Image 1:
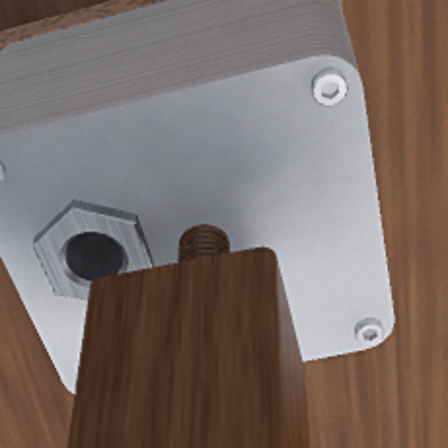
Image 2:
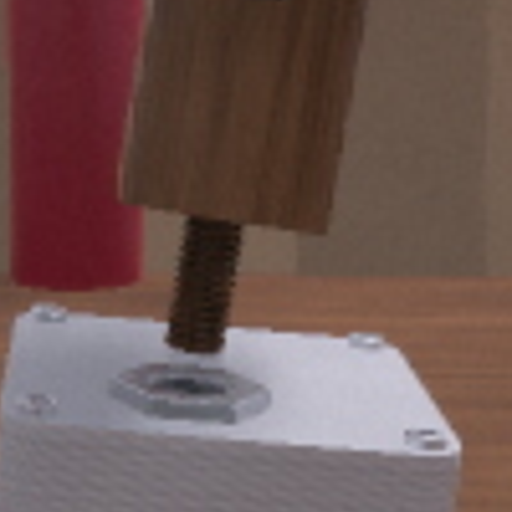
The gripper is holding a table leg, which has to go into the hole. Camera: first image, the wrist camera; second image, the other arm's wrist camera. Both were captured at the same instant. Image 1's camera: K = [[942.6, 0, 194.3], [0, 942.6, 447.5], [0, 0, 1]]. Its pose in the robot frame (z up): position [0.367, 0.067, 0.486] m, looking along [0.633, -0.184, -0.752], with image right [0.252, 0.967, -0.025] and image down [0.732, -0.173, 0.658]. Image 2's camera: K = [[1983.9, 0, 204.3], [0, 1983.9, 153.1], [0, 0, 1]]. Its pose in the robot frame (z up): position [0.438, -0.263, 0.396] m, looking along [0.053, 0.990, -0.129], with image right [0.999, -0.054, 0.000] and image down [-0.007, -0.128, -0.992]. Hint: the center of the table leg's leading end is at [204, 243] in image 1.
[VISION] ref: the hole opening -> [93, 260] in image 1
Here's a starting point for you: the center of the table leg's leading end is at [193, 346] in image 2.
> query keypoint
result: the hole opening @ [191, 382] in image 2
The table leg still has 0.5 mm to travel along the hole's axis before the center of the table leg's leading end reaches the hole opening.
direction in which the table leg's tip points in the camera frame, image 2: [-0.17, 0.97, 0.16]
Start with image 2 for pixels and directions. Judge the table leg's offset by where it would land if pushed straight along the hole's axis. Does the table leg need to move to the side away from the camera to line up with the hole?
No
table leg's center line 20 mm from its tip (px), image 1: [202, 316]
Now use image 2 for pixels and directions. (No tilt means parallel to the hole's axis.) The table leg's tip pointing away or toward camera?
away
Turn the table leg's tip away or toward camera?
toward
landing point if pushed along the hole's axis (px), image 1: [204, 242]
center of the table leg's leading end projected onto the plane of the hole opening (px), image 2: [192, 349]
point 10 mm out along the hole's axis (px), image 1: [90, 292]
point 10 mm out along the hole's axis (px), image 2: [198, 315]
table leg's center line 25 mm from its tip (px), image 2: [219, 192]
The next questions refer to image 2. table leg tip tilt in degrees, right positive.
-4
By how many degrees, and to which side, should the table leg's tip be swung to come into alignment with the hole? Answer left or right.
4 degrees, right
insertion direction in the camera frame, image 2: [-0.10, 0.99, 0.12]
